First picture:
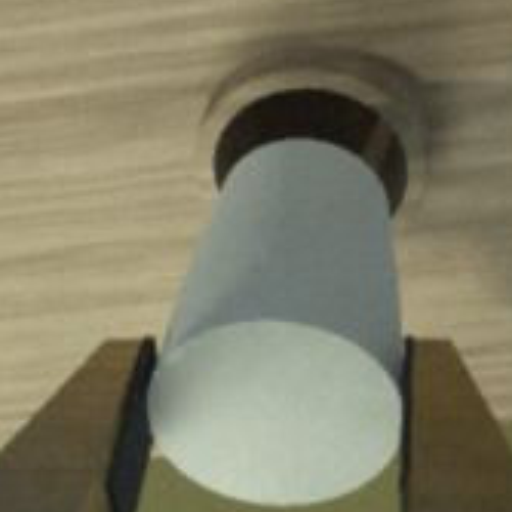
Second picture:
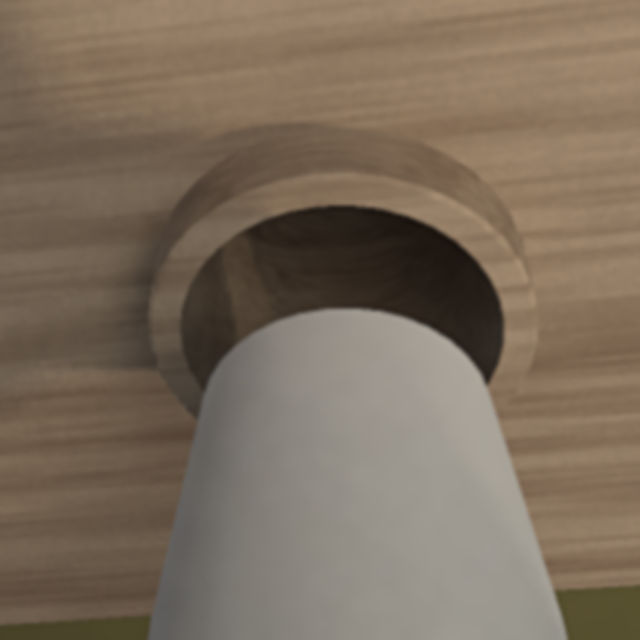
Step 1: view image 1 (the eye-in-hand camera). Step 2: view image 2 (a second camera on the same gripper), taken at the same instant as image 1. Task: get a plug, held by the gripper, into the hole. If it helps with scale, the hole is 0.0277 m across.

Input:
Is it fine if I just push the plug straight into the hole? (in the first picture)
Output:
Yes. It's lined up and straight, so slide it straight in.
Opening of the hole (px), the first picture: [311, 172]
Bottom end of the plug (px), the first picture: [304, 209]
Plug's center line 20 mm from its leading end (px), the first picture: [291, 304]
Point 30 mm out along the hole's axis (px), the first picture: [292, 308]
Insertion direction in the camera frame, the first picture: [0.00, -0.59, 0.81]
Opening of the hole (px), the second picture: [341, 335]
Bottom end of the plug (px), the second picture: [346, 420]
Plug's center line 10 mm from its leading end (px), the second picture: [350, 525]
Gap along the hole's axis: 9 mm
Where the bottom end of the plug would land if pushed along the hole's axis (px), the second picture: [342, 337]
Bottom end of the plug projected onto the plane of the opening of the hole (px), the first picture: [310, 171]
